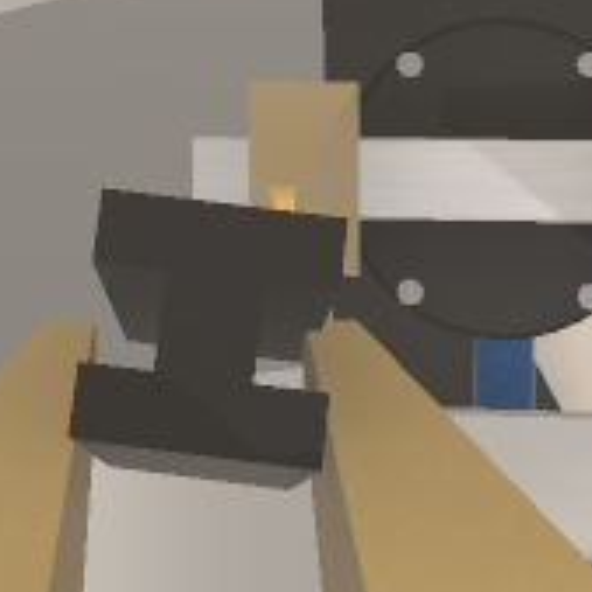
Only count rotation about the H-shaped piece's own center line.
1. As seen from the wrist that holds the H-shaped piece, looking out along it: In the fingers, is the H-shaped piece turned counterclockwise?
No
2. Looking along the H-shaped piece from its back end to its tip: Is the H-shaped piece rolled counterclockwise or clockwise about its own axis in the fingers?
Clockwise
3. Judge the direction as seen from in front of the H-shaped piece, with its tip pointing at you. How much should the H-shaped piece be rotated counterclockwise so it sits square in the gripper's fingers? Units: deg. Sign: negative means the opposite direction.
-7
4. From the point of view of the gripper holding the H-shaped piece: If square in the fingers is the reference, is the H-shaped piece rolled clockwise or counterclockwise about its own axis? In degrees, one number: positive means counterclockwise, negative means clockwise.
-7
